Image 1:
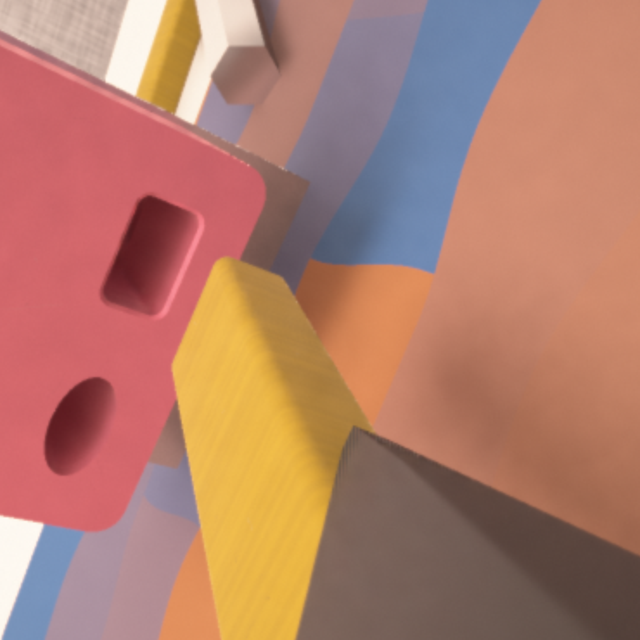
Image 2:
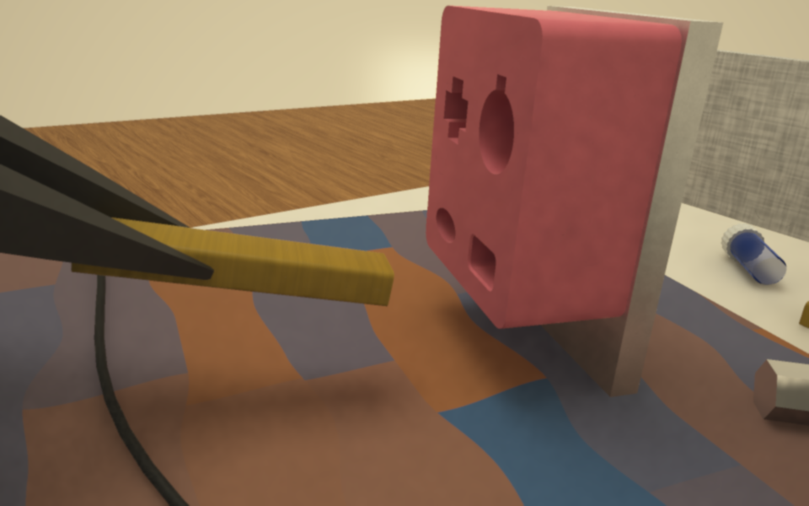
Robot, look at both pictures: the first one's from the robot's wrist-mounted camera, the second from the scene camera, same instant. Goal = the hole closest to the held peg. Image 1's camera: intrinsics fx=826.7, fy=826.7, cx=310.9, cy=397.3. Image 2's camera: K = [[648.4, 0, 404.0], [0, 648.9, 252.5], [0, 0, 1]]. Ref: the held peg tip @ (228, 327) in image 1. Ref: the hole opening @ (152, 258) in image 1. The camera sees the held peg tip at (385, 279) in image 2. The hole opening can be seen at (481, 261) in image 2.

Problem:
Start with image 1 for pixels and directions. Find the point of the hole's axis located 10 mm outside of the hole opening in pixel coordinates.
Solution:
(162, 270)
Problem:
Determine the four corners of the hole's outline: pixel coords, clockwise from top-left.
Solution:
(144, 192), (204, 218), (160, 320), (99, 299)
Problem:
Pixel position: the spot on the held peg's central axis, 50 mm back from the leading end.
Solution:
(274, 453)
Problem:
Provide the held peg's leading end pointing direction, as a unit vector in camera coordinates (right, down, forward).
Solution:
[-0.22, -0.45, 0.87]
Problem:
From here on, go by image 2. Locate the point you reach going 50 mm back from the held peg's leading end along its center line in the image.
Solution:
(268, 264)
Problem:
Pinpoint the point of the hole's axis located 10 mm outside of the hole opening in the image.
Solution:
(460, 263)
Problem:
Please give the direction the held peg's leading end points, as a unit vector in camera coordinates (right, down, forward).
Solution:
[0.96, 0.13, 0.26]
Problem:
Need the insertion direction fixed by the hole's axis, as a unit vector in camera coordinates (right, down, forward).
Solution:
[0.96, -0.06, 0.28]
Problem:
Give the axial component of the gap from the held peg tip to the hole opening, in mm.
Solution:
44.4 mm
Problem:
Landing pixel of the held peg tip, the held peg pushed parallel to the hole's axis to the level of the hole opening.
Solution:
(480, 272)
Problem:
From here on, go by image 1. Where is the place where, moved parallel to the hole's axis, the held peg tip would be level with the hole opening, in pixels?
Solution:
(171, 264)
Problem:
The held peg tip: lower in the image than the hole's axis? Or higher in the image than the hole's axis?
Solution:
Lower
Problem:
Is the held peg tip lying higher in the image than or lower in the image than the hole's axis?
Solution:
Lower
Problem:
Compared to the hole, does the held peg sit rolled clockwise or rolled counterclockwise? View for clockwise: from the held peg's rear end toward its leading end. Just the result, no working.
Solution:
Counterclockwise
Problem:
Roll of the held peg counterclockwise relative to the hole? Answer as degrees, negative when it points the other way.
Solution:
3
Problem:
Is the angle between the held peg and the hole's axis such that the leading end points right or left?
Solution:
Right
